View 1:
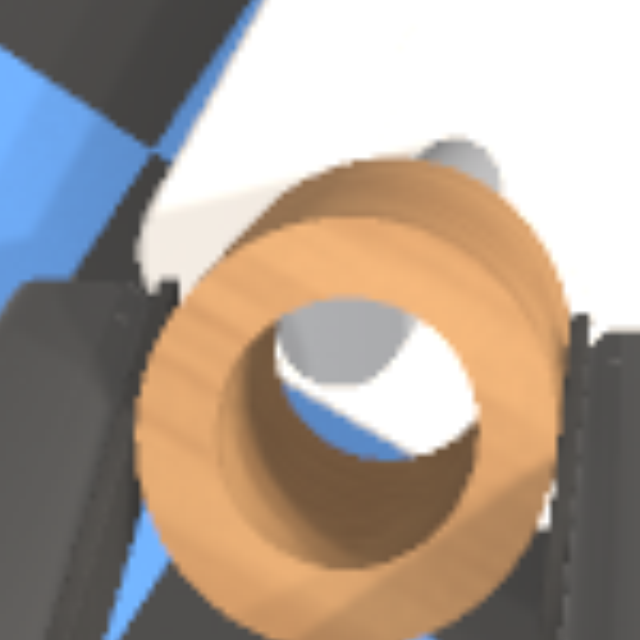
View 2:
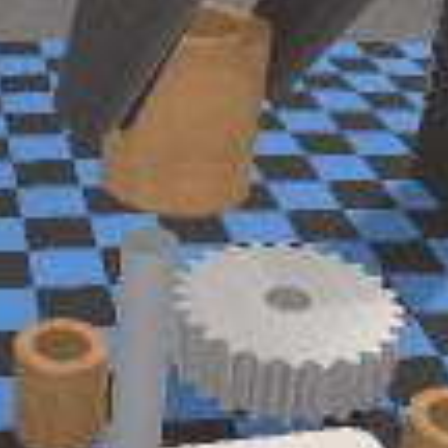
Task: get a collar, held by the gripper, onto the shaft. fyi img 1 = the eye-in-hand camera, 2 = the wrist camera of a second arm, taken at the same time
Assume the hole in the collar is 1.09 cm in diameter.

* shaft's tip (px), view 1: (340, 318)
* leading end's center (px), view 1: (389, 342)
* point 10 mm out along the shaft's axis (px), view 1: (312, 350)
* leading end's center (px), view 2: (174, 182)
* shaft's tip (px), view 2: (149, 239)
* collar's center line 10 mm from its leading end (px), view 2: (183, 102)
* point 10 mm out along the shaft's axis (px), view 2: (155, 160)
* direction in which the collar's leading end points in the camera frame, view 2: [-0.05, 0.83, 0.56]
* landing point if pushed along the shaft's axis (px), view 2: (170, 232)
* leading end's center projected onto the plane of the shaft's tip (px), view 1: (404, 322)
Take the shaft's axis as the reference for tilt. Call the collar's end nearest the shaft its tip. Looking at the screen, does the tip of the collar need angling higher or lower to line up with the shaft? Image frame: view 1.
Lower
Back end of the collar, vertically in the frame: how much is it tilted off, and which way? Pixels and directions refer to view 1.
1.9°, down
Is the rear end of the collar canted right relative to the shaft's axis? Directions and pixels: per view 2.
yes
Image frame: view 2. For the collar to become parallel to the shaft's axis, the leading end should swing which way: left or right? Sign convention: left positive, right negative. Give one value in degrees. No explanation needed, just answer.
-2.2
